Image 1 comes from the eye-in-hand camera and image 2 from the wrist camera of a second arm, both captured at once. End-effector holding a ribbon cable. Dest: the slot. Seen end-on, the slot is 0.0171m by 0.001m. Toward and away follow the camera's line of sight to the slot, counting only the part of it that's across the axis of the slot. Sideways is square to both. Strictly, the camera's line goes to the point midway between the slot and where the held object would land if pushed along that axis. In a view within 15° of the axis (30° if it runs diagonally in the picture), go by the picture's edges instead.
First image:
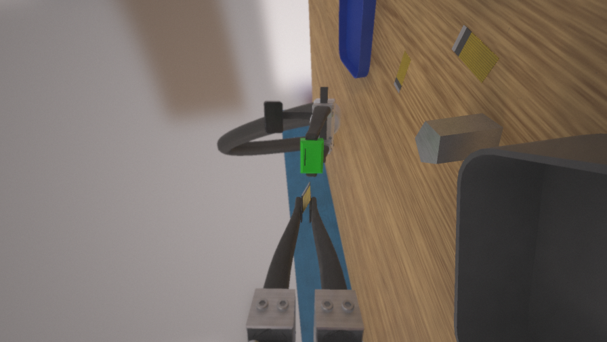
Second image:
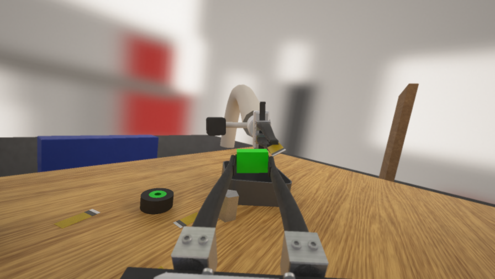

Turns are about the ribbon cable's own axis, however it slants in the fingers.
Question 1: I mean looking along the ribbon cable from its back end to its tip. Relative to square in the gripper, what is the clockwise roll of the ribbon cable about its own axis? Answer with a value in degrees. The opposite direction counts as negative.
28
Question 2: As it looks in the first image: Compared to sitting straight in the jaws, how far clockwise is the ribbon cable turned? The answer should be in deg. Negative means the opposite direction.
28
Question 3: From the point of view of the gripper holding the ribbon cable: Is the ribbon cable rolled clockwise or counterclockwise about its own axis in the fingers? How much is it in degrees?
Clockwise, 28°
